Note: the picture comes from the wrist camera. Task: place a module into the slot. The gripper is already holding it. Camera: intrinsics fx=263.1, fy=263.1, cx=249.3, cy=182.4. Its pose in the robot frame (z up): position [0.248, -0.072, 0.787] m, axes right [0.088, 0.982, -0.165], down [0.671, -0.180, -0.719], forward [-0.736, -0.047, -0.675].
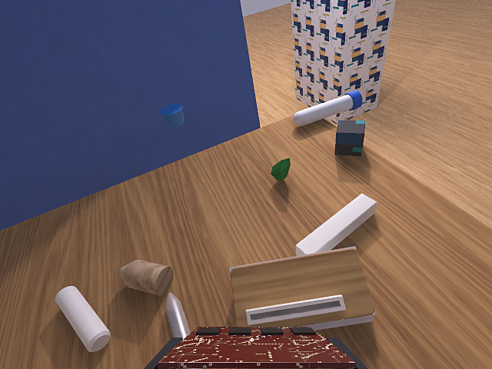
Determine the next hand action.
Tilt the module's back end 6.1 degrees to the left, pivoting on its leading end. Turn it 8.8 degrees anticlockwise, as seen from its back end. Move the module 23.0 mm to the right and 3.6 mm toward the top of the picture. Then slide it straight in.
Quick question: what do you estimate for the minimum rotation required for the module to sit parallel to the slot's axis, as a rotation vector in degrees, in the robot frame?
[5, 0, -3]
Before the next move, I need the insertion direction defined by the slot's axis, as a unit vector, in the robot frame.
[-0.46, 0.00, -0.89]
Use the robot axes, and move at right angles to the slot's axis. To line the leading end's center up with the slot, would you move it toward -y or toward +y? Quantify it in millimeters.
+y, 23.3 mm
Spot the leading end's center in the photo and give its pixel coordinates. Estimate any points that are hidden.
[253, 328]
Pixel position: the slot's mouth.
[295, 310]
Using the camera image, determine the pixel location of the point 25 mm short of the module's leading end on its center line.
[254, 338]
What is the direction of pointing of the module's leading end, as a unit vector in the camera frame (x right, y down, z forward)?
[0.00, 0.35, 0.94]
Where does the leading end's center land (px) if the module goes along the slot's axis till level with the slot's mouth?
[259, 316]
